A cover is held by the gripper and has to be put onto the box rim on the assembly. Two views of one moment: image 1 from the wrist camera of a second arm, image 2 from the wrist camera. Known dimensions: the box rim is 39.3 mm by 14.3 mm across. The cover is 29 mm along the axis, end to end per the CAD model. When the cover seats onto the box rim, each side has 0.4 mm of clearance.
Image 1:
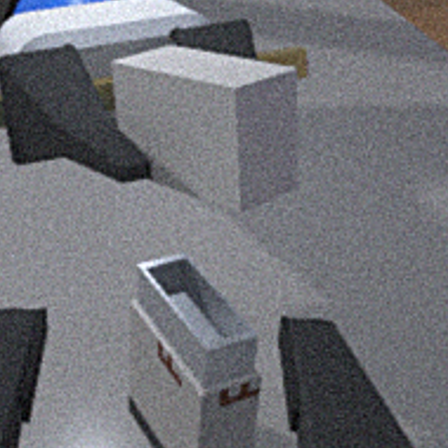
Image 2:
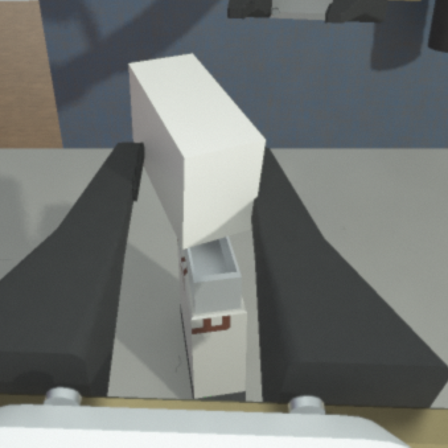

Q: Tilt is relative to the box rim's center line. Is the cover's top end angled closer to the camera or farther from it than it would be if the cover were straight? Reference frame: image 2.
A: It's angled closer to the camera.

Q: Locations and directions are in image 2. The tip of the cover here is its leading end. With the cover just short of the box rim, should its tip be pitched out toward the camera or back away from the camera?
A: Out toward the camera

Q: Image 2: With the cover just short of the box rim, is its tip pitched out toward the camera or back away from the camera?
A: Back away from the camera

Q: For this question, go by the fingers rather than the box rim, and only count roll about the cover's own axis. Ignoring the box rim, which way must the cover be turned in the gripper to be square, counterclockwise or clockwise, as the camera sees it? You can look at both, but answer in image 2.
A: It must be turned clockwise in the gripper.

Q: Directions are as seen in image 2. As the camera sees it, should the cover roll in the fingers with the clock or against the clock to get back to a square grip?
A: with the clock

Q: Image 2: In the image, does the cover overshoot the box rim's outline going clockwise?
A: No.

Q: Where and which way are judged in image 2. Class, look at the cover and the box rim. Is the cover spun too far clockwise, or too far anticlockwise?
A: anticlockwise

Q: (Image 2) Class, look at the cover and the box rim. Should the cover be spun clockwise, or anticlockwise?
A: clockwise

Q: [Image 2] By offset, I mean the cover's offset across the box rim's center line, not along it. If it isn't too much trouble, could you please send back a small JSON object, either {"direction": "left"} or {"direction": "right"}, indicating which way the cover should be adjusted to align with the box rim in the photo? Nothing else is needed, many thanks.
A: {"direction": "right"}

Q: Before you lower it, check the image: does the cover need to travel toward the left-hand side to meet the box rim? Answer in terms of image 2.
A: No

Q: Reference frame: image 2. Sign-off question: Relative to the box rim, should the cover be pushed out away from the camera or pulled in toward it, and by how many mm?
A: Out away from the camera, 10.6 mm

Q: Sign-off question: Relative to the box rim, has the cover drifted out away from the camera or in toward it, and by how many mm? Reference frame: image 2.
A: In toward the camera, 10.6 mm

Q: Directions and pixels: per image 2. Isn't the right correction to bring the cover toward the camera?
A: No

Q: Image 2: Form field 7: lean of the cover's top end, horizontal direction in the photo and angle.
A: Right, 3°

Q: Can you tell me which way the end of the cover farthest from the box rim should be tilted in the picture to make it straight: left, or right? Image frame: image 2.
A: Left
